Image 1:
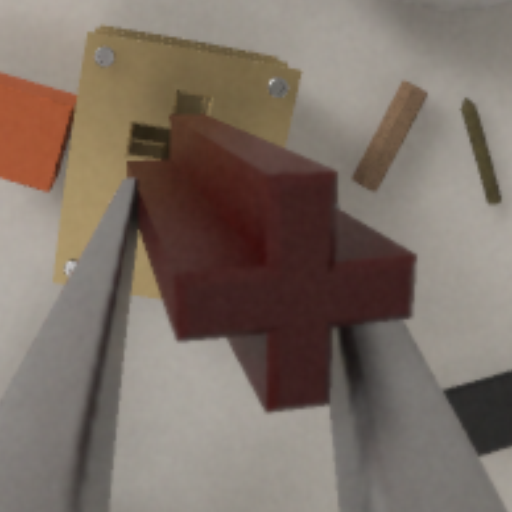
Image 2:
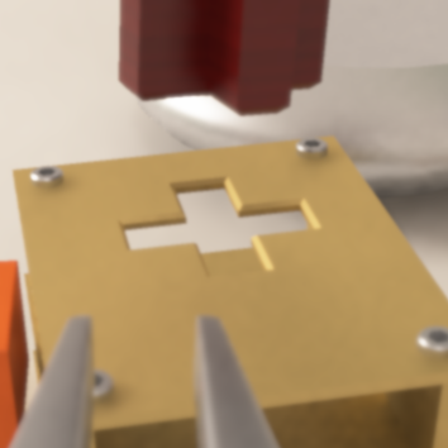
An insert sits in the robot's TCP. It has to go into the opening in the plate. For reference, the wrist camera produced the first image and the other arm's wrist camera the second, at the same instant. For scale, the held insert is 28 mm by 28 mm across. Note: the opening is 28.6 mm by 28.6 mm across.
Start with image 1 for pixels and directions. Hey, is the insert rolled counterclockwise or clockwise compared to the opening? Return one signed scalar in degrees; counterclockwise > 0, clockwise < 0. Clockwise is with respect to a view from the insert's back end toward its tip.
11
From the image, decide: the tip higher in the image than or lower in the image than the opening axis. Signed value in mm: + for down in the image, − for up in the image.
1.1
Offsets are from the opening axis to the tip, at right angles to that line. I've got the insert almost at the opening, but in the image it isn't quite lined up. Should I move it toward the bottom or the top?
top
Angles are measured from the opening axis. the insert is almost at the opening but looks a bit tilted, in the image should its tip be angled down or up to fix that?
its tip should be angled up.
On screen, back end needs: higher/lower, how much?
Lower, 6°
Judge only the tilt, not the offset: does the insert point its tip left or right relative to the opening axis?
left
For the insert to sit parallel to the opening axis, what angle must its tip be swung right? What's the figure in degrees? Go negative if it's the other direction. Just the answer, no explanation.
6
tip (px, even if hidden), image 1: (187, 174)
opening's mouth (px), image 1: (184, 148)
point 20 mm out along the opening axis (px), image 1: (187, 167)
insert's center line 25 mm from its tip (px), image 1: (205, 194)
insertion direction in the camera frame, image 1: [-0.09, -0.32, 0.94]
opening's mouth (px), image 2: (218, 223)
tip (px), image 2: (220, 89)
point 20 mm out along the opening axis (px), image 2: (218, 100)
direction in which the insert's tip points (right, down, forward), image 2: [-0.03, 0.87, 0.49]
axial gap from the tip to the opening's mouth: 22.1 mm
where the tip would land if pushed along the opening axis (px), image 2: (219, 226)
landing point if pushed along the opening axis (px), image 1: (183, 152)
